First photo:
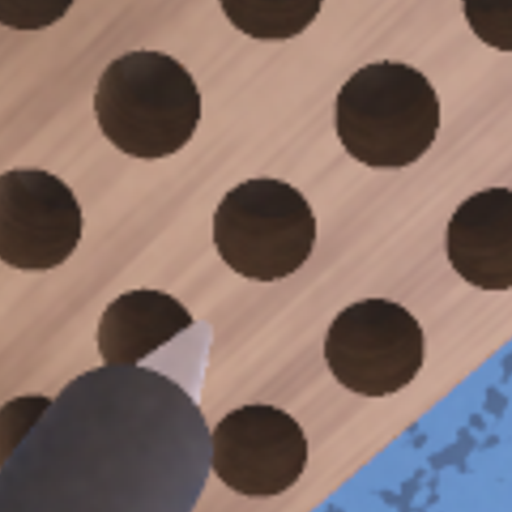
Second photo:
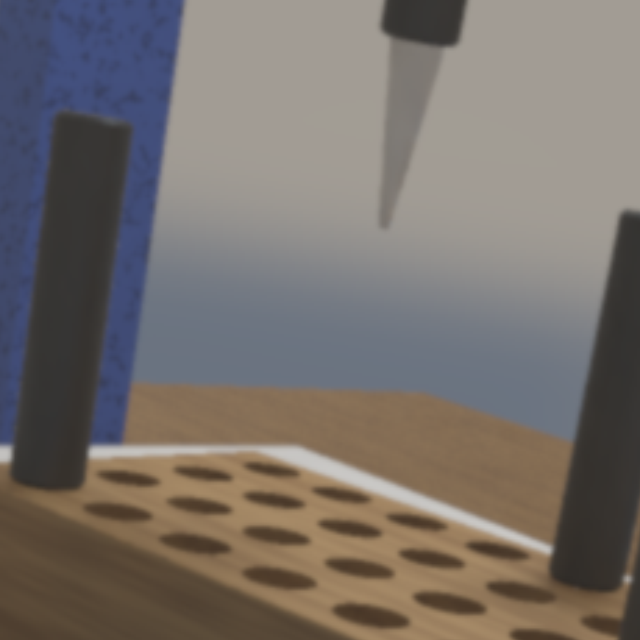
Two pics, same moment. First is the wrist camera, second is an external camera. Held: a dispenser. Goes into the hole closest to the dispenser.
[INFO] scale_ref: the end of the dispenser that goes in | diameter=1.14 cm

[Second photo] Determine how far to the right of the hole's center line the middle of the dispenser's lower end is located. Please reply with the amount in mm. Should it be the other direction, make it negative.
-3.8

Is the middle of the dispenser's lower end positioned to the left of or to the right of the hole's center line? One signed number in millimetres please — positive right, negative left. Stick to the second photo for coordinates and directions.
-3.8

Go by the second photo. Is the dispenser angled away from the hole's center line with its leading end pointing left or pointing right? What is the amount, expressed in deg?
Left, 0.9°

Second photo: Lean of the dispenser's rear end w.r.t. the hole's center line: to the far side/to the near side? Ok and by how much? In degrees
Near side, 6.9°

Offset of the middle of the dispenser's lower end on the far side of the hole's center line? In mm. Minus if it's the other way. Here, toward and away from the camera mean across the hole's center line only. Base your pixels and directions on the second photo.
-5.3

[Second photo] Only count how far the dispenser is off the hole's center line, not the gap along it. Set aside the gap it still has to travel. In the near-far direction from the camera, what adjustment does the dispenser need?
Move it farther from the camera.

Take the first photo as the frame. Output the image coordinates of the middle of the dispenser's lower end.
(201, 330)

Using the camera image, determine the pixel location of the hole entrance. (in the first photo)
(264, 230)

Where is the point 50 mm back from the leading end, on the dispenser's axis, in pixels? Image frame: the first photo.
(100, 490)

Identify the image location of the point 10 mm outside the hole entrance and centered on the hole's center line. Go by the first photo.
(261, 247)

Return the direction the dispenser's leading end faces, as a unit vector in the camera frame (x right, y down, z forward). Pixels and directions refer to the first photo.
[0.12, -0.45, 0.89]

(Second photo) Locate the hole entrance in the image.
(349, 528)

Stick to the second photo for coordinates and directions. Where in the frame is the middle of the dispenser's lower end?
(383, 228)

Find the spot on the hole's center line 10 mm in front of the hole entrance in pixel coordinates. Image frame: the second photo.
(357, 483)

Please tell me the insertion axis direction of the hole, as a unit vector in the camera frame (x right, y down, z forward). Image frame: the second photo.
[-0.17, 0.96, 0.23]

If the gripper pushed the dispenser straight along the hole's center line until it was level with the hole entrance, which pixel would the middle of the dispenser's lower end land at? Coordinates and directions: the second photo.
(331, 531)

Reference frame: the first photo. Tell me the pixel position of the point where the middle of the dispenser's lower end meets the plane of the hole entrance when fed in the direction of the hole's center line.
(229, 197)

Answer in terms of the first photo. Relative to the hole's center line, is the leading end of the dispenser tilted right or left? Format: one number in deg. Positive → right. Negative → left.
6.9
